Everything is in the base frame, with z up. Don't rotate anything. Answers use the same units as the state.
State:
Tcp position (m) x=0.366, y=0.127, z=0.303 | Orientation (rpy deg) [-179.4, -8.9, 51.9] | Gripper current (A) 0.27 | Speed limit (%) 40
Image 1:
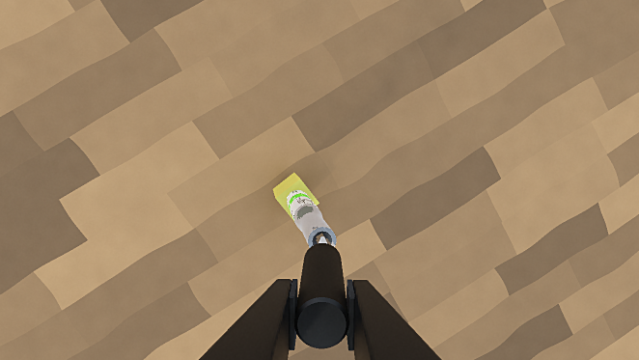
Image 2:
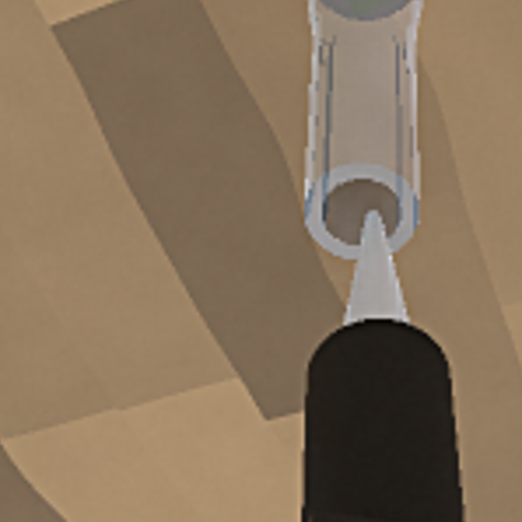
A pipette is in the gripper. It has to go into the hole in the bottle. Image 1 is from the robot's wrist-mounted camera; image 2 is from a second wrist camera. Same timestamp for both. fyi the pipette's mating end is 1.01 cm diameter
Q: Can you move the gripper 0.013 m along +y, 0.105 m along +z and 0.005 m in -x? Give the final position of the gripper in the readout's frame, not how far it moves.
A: x=0.361, y=0.140, z=0.408

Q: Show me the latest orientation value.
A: [-179.4, -8.9, 51.9]
